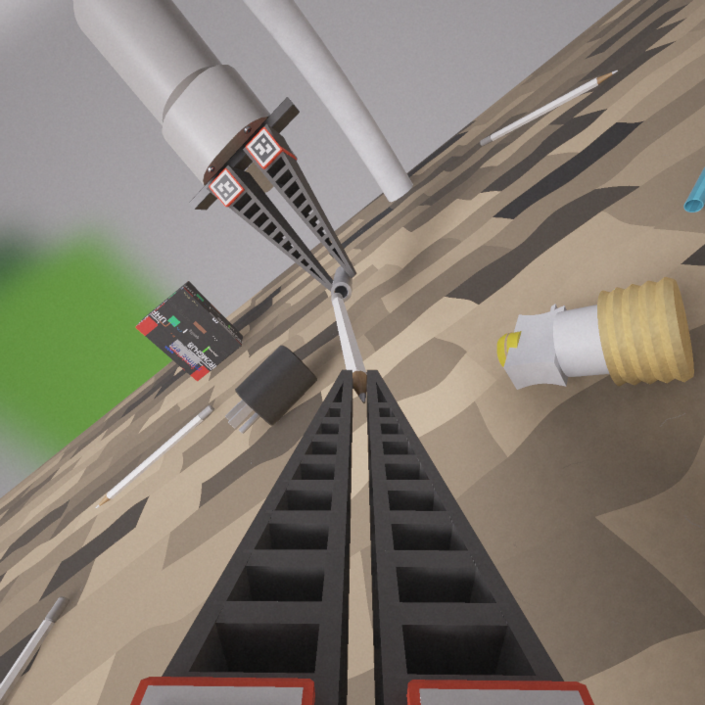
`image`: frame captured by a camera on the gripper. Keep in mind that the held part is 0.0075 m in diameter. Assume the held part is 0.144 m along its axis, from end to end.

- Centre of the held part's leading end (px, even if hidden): (336, 297)
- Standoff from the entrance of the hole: 2.9 mm

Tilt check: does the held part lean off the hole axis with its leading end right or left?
Left

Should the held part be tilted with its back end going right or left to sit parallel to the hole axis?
Left
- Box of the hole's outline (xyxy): [334, 286, 347, 298]
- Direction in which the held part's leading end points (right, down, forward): [-0.10, -0.35, 0.93]
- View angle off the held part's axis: 13 deg
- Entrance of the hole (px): (341, 292)
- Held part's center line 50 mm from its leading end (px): (342, 318)
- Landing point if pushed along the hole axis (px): (337, 296)

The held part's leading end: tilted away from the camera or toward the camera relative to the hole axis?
Away

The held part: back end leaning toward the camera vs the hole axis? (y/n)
Yes

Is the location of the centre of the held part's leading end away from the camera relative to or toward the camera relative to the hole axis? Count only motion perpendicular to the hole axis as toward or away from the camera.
Away

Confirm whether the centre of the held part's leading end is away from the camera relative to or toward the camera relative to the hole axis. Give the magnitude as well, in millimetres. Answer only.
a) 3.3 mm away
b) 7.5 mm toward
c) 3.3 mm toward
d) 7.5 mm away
a
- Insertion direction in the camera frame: [0.01, -0.42, 0.91]
